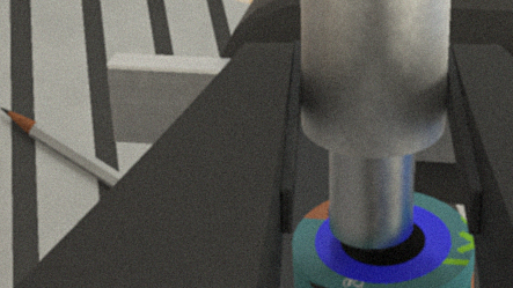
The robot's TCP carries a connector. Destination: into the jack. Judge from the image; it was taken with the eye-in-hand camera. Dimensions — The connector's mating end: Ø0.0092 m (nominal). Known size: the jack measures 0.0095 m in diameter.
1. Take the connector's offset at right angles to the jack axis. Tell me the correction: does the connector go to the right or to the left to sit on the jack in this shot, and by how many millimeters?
To the right, 1.3 millimeters
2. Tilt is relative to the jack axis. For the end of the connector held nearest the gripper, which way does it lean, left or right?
right
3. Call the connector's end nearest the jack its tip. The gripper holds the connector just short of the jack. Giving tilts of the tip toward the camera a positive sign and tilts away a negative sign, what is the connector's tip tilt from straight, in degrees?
+2.7°
